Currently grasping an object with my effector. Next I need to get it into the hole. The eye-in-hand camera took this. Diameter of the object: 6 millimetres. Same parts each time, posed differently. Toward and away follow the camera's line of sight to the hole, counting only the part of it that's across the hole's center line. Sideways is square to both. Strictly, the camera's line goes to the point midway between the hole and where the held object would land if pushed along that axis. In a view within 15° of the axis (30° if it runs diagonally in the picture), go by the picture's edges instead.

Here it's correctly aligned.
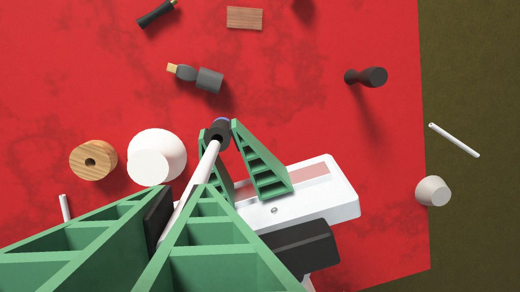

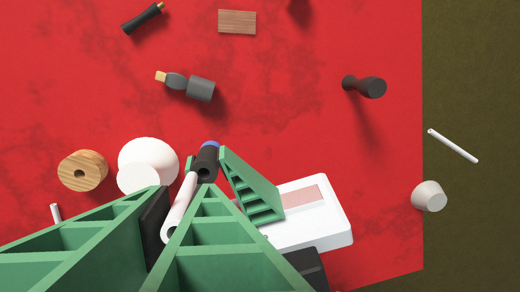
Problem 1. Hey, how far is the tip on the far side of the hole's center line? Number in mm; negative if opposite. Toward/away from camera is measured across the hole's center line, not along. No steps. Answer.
2.6
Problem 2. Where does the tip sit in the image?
(192,176)
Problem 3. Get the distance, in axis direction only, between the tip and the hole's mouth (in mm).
3.1

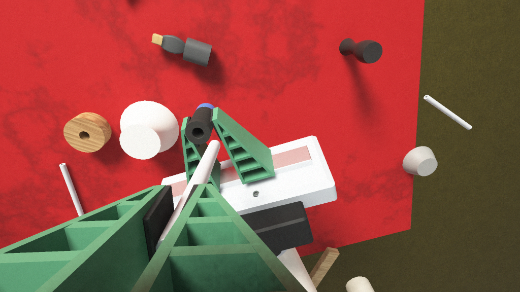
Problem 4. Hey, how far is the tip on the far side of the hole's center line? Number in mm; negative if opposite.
-5.0
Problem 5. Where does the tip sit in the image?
(214,145)
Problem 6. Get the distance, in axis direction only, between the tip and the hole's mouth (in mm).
17.1

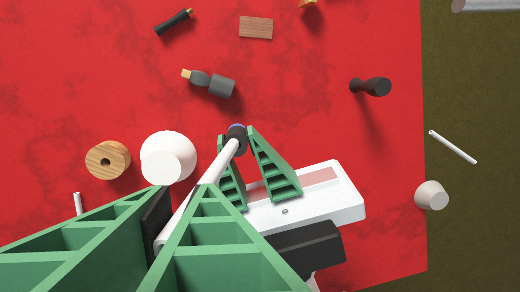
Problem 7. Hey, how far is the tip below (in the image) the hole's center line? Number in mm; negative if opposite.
-7.6
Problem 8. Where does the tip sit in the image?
(233,143)
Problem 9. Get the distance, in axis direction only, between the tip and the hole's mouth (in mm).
22.6

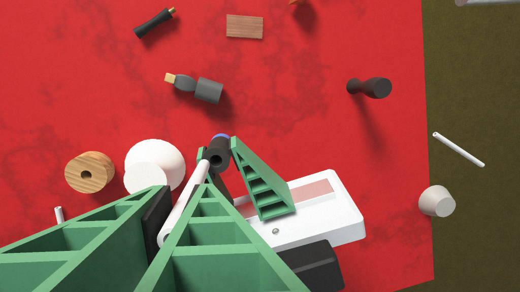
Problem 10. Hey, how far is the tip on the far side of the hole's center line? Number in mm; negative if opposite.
3.4
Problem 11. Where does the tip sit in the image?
(204,164)
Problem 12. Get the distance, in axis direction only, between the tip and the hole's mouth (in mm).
2.9

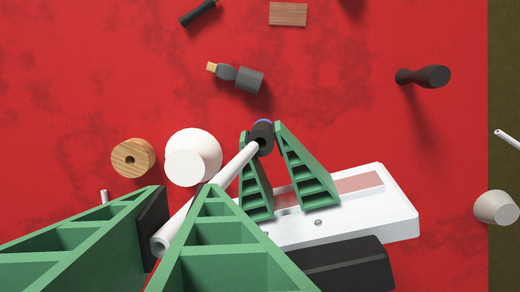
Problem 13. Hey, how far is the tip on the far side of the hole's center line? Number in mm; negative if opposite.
2.3
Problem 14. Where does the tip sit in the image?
(253,146)
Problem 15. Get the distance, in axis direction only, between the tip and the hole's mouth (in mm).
1.6

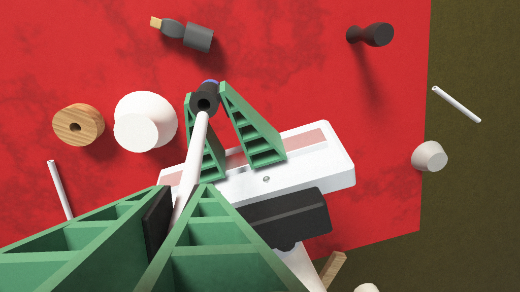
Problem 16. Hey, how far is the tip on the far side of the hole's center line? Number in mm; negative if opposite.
3.7
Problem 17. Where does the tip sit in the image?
(202,116)
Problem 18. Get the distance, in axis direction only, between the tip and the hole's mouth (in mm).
6.4

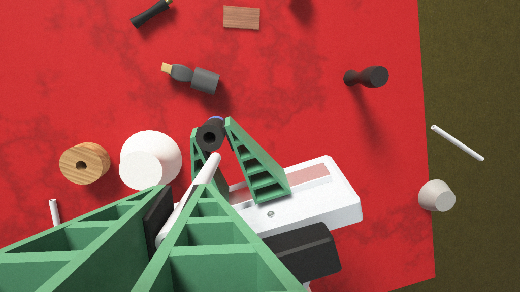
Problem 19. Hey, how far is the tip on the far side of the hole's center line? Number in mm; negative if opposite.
7.3
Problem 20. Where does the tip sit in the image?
(215,157)
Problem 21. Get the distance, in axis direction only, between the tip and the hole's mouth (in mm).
3.5
